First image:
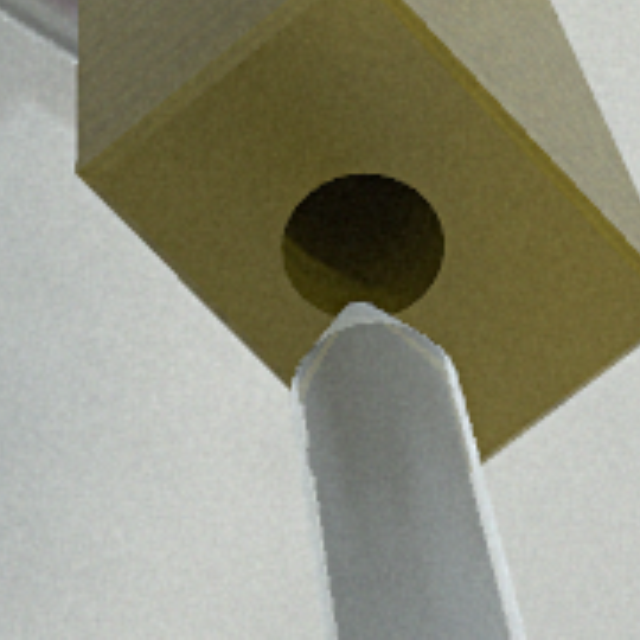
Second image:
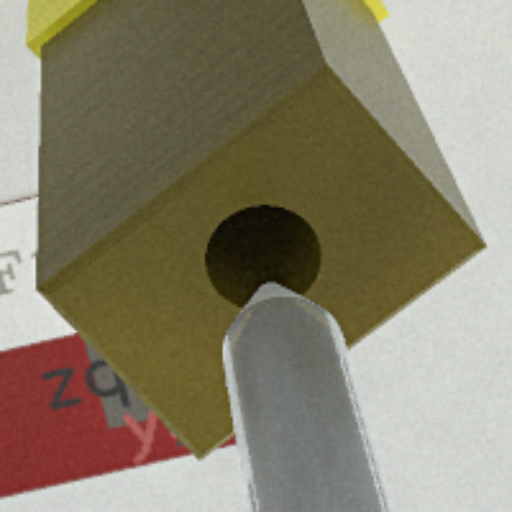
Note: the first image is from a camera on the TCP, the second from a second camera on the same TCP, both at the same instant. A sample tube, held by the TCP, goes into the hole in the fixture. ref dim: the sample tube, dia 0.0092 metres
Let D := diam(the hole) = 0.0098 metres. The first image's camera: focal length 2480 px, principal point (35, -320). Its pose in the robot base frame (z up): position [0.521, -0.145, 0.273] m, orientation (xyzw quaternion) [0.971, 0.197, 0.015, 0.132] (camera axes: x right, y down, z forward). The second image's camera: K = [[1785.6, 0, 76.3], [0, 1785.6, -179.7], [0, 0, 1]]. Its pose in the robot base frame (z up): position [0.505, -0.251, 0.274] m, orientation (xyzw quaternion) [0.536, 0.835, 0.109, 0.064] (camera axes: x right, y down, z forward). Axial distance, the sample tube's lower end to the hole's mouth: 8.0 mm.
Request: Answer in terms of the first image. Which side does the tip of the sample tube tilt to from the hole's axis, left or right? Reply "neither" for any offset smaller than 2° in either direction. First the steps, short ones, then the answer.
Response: Tip at (359, 320)
20 mm back along its center line: (401, 527)
If it were straight, that would be at (401, 527)
The difference has a component of 0.0 px right
At about 20.32 px/mm, that's 0.0 / 20.32 = 0.0 mm
Its back end leans asin(0.0 / 20) = 0° that way
Final answer: neither
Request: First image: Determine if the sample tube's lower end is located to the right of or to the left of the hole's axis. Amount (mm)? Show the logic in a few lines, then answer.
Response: Tip at (359, 320), hole at (362, 247)
Gap along the axis ≈ 8.0 mm
Pushed straight in, it lands at (346, 252)
Its miss has a component of 17.5 px left
Scale that way ≈ 16.66 px/mm
Offset = 17.5 / 16.66 = 1.1 mm
Final answer: 1.1 mm left
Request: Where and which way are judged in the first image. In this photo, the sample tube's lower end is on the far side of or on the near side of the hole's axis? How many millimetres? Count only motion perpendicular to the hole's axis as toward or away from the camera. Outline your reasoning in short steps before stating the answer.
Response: The first image: tip at (359, 320), hole at (362, 247)
The second image: tip at (270, 295), hole at (263, 258)
Let g be the gap along the axis, d the offset away from the first image's camera, and s the offset to the right in the first image
s ≈ -1.1 mm
In the first image it looks 3.9 mm out along the axis: 0.48 g + 0.88 d + 0.01 s = 3.9
In the second image it looks -0.1 mm across the axis (right is positive): -1.0 d - 0.05 s = -0.1
Solving: g = 7.9 mm, d = 0.2 mm
Final answer: 0.2 mm to the far side
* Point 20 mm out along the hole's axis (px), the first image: (402, 432)
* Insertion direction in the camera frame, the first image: [0.02, -0.26, 0.96]
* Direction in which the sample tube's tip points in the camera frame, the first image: [0.02, -0.26, 0.96]
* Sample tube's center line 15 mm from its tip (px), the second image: (295, 402)
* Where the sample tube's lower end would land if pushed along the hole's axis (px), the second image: (259, 247)
